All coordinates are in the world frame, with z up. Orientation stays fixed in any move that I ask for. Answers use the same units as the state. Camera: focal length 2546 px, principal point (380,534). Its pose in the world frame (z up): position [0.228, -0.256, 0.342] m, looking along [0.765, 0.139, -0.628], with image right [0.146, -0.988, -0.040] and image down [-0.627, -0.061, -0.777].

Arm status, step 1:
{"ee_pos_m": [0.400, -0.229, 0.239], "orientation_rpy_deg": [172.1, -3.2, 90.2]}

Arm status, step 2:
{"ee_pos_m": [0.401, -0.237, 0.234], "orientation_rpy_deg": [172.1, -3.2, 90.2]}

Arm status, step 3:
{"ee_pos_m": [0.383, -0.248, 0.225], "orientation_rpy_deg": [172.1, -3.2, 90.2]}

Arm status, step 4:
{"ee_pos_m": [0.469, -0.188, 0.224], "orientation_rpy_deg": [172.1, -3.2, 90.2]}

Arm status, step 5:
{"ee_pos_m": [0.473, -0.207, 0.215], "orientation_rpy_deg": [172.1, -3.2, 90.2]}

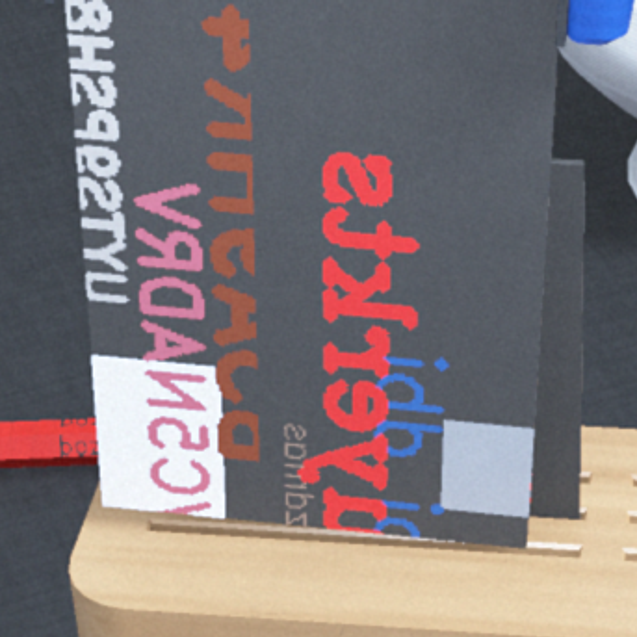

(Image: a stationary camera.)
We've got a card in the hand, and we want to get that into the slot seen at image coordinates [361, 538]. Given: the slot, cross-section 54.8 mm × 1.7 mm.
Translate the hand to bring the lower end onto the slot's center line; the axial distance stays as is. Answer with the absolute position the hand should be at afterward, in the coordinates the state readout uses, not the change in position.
[0.474, -0.213, 0.215]
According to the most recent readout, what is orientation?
[172.1, -3.2, 90.2]
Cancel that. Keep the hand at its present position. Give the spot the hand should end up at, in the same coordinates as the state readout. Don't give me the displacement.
[0.473, -0.207, 0.215]
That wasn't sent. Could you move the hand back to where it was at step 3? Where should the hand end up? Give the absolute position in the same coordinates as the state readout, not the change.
[0.383, -0.248, 0.225]
